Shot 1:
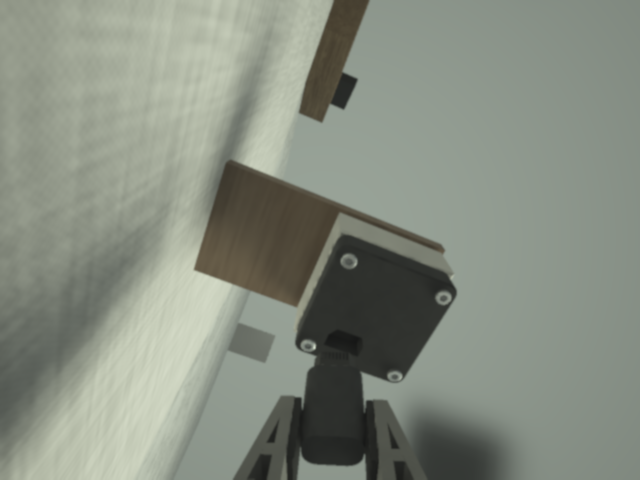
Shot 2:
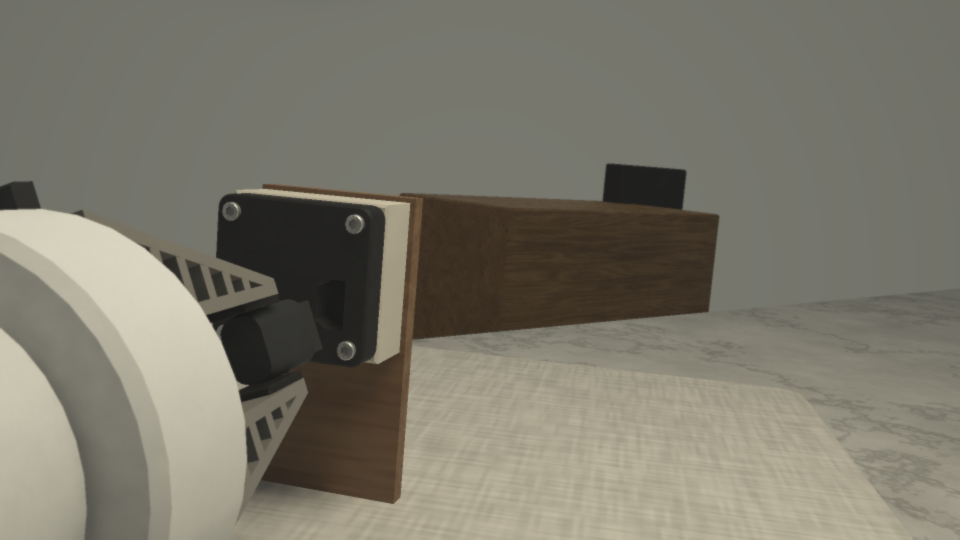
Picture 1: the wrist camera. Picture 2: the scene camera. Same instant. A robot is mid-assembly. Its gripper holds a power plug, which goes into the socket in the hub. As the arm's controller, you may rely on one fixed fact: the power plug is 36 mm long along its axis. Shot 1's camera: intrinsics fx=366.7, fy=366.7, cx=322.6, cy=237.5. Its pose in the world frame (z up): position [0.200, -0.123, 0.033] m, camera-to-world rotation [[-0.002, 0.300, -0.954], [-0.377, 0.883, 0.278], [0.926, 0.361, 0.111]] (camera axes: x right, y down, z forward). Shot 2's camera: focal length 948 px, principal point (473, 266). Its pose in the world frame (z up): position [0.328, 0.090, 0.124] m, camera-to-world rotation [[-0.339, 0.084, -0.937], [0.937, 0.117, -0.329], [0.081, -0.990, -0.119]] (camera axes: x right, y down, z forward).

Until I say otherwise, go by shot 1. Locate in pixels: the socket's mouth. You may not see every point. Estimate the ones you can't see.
(345, 342)
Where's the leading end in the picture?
(334, 361)
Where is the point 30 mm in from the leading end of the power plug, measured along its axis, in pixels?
(332, 432)
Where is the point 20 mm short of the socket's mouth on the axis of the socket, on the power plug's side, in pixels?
(346, 377)
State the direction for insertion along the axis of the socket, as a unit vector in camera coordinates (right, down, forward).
[0.03, -0.38, 0.93]
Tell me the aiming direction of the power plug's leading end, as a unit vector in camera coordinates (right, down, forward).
[0.05, -0.39, 0.92]
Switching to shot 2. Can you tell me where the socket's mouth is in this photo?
(329, 304)
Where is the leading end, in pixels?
(302, 328)
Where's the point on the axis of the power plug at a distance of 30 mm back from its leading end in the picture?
(256, 346)
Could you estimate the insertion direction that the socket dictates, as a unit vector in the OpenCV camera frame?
[0.26, -0.09, 0.96]
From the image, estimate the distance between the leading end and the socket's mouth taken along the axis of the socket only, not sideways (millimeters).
15.5 mm
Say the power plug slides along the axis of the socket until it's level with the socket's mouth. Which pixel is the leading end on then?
(324, 320)
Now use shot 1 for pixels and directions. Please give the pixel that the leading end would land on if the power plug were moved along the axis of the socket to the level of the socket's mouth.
(334, 335)
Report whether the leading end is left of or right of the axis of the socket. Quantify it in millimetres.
left, 4.2 mm
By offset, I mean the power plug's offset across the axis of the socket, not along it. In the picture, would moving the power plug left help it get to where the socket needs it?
No
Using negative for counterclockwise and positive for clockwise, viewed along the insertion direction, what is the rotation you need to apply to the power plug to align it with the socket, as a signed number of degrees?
+22°
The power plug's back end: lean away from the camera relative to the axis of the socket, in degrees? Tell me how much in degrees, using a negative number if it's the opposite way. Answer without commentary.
1
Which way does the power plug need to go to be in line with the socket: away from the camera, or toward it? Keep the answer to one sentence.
It needs to go away from the camera.
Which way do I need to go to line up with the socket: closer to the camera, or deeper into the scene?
Deeper into the scene.
